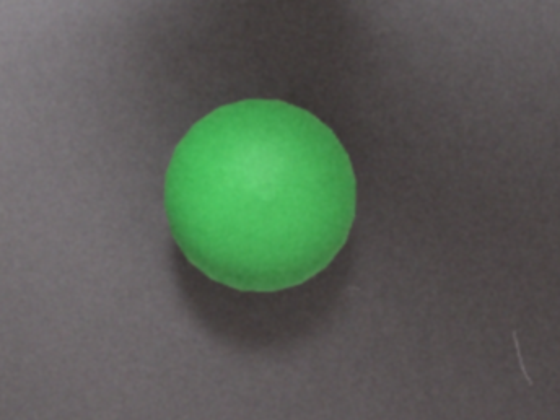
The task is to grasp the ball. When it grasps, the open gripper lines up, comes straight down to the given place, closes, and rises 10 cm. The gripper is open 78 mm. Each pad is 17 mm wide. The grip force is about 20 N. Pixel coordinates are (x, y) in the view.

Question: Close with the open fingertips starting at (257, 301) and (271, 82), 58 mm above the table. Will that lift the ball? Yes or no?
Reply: No
